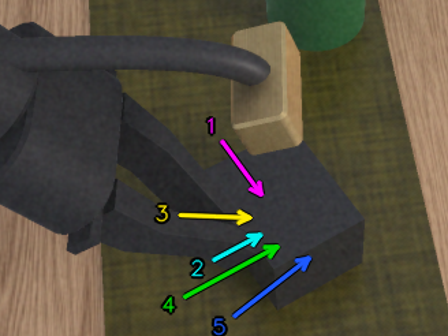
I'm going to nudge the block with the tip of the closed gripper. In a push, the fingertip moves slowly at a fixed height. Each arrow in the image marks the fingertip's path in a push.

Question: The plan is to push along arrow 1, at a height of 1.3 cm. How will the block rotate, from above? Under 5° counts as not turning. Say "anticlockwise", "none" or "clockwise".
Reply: none
